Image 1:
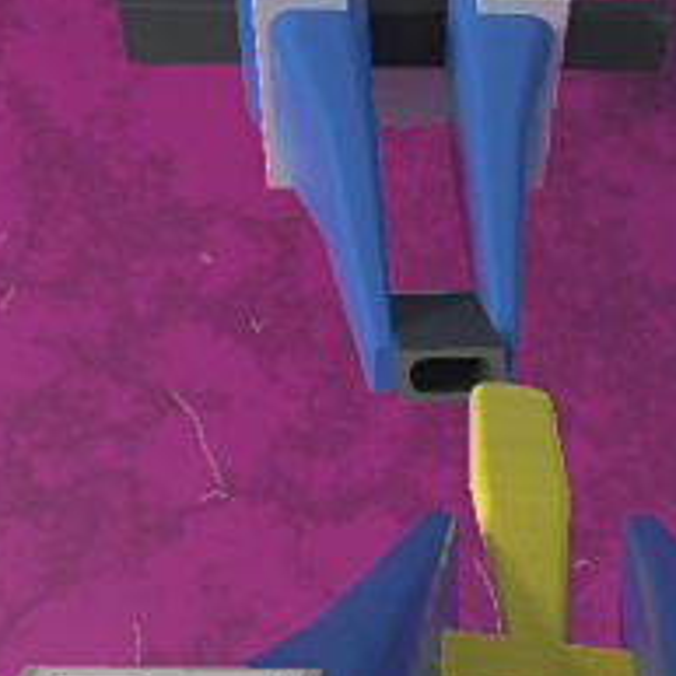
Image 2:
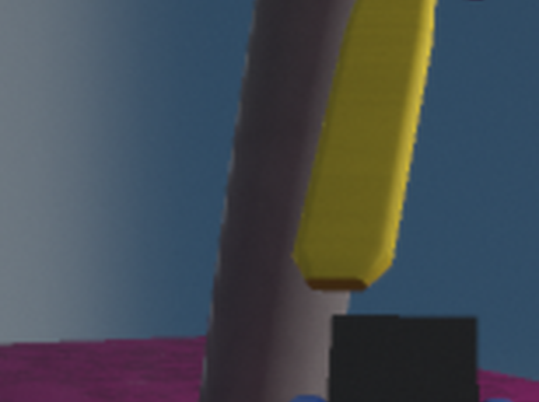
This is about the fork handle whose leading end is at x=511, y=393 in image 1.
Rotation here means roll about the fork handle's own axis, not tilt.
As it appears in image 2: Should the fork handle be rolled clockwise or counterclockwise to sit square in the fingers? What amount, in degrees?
Clockwise, 8°
